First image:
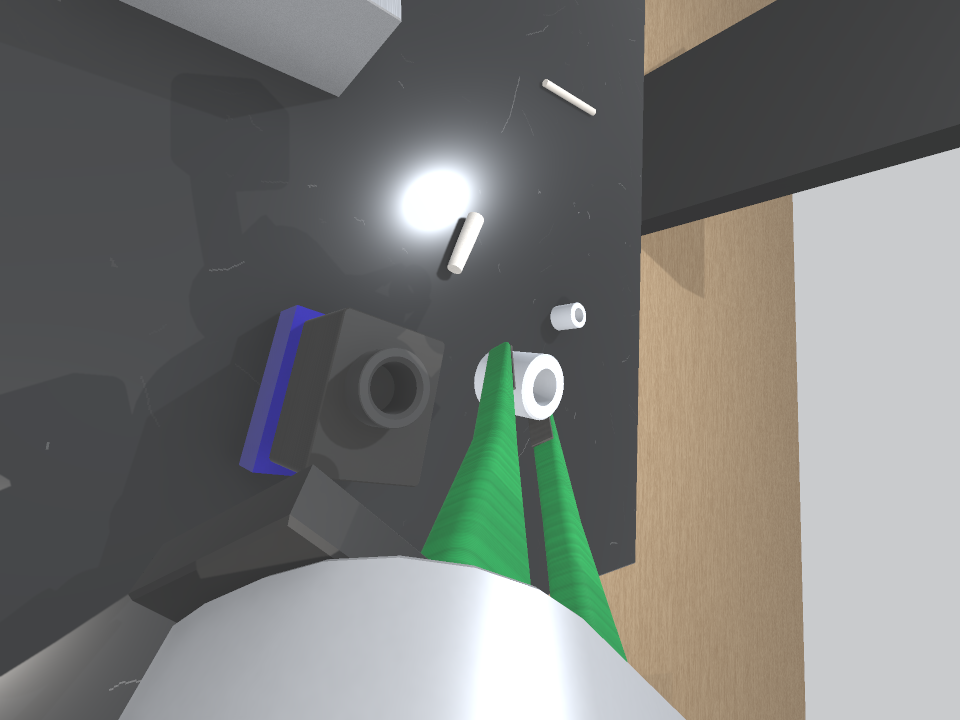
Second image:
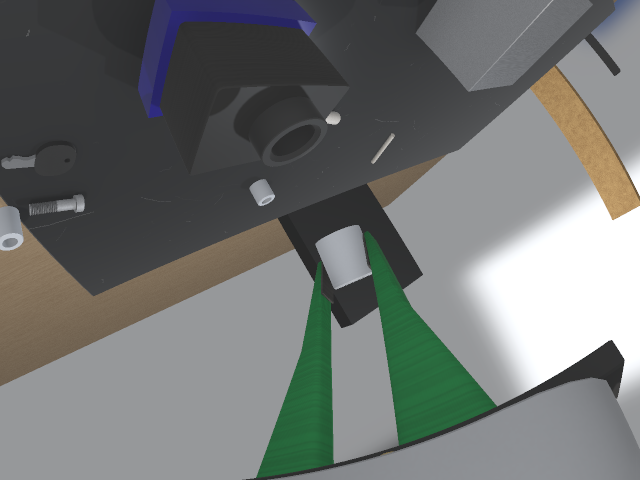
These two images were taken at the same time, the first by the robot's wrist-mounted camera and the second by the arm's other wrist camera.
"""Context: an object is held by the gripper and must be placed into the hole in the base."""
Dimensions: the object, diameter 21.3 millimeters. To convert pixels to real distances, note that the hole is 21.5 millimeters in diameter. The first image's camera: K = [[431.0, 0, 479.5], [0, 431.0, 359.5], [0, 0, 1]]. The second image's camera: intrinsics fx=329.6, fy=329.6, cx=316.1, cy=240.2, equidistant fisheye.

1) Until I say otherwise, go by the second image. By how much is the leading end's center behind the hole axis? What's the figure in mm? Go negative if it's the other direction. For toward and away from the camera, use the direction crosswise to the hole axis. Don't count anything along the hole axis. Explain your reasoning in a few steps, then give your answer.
The second image: leading end at (337, 235), hole at (295, 143)
The first image: leading end at (496, 379), hole at (396, 387)
Let g be the gap along the axis, d the offset away from the second image's camera, and s the offset to the right in the second image
s ≈ -5.6 mm
In the second image it looks 43.8 mm out along the axis: 0.9 g + 0.43 d + 0.01 s = 43.8
In the first image it looks -3.0 mm across the axis (down is positive): -0.52 d - 0.86 s = -3.0
Solving: g = 41.5 mm, d = 15.0 mm
Answer: 15.0

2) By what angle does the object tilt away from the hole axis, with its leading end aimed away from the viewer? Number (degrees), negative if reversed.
2

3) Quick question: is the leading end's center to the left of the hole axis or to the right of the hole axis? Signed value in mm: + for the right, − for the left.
-5.6

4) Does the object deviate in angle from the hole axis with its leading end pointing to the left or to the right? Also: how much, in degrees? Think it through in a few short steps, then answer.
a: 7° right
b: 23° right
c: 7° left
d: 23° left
Leading end at (337, 235)
20 mm back along its center line: (355, 276)
If it were straight, that would be at (360, 273)
The difference has a component of 5.8 px to the left
At about 2.27 px/mm, that's 5.8 / 2.27 = 2.6 mm
Its tail end leans asin(2.6 / 20) = 7° that way, so its leading end points to the right
Answer: a
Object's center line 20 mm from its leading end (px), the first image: (540, 386)
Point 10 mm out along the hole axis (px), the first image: (410, 387)
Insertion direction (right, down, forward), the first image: [-0.66, 0.05, 0.75]
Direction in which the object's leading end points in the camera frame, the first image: [-0.69, -0.08, 0.72]
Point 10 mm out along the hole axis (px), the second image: (307, 161)
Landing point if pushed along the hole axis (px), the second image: (292, 161)
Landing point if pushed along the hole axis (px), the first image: (429, 381)

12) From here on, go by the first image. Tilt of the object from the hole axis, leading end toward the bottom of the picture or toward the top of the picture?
Up

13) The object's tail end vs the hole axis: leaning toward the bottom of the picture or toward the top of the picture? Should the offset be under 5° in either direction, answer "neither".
Down
